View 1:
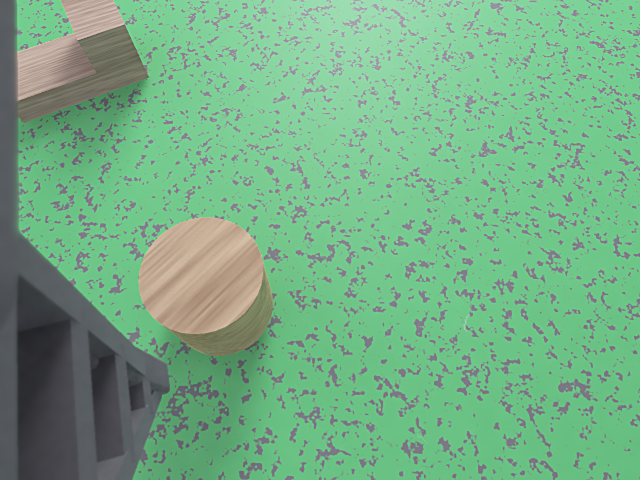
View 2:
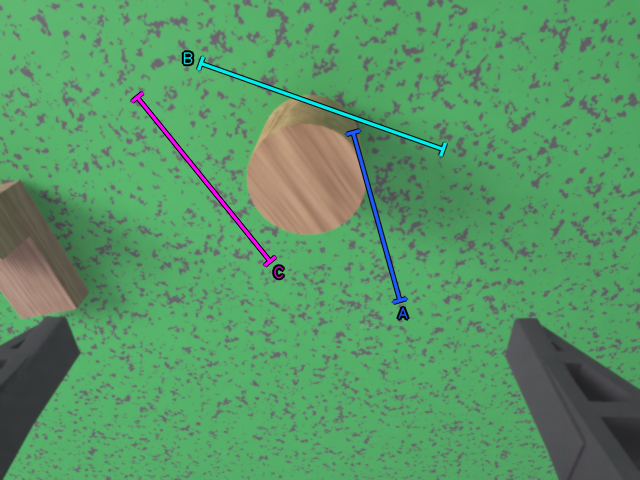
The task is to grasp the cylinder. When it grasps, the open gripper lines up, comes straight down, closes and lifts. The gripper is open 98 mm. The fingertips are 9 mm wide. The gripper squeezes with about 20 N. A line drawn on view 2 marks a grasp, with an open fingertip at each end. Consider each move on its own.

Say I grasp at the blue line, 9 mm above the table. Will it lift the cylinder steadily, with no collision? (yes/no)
no

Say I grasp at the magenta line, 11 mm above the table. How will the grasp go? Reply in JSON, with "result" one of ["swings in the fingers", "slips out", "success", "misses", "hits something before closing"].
{"result": "misses"}
